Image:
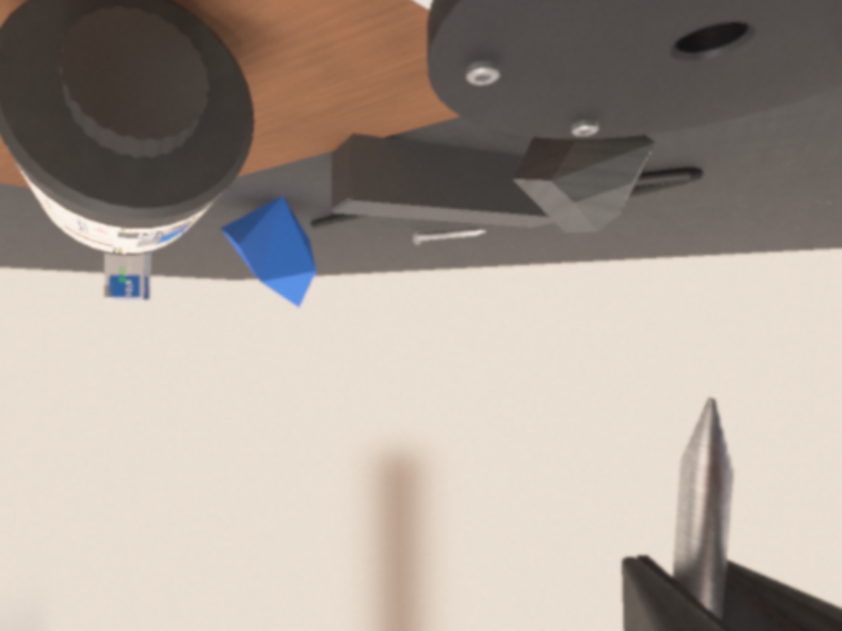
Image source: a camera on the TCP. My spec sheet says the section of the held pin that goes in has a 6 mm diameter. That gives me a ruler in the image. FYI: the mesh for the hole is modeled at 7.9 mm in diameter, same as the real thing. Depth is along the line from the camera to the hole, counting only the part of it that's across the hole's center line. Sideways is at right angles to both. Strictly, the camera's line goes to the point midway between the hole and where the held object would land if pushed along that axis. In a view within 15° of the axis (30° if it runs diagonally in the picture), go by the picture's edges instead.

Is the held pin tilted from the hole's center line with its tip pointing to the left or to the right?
right

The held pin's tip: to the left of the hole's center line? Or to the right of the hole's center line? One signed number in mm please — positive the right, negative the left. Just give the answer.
-1.5

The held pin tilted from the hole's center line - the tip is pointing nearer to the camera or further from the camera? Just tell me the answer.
nearer

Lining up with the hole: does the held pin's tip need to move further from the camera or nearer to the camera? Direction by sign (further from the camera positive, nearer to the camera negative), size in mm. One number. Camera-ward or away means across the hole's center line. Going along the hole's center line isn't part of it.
-2.4

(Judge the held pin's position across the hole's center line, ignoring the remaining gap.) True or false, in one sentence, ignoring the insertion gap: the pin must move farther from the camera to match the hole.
False, it must not move farther from the camera.

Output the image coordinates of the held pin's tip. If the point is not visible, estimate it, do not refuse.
[711, 398]

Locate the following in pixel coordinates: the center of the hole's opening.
[710, 42]

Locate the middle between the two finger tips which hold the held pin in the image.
[668, 592]

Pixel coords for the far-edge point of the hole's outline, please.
[710, 55]

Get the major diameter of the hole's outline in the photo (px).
76

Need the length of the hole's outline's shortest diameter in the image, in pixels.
27

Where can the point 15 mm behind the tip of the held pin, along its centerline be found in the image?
[703, 509]

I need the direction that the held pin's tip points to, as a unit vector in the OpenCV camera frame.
[0.00, -0.99, -0.12]

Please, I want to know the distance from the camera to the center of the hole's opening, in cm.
8.1 cm

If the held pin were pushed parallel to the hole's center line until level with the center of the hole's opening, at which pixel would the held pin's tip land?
[697, 53]

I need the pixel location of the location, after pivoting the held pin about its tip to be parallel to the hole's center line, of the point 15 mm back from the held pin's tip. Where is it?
[716, 520]

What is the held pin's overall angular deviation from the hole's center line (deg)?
10.3
